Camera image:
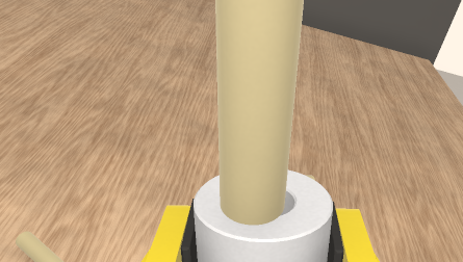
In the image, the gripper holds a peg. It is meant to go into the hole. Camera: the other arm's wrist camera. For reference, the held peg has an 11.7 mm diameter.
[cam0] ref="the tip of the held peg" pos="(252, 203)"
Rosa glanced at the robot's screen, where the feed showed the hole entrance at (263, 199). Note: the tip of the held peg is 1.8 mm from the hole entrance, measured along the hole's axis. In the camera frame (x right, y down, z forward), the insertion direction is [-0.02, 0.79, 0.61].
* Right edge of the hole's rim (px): (294, 199)
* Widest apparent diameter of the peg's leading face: 64 px
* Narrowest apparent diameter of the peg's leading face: 42 px
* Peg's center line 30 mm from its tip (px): (258, 40)
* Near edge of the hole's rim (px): (263, 216)
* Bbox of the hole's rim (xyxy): [232, 183, 294, 216]
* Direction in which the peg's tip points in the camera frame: [-0.05, 0.69, 0.72]
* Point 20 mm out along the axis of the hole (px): (265, 96)
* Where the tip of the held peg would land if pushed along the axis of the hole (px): (252, 211)
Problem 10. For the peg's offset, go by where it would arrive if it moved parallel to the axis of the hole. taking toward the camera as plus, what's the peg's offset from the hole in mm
+4.2 mm
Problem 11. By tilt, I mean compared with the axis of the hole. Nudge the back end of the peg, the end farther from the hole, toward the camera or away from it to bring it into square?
Away from it
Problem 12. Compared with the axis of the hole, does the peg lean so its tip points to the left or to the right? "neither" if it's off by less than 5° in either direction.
neither
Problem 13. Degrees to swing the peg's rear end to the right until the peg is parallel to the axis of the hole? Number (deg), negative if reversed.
-2
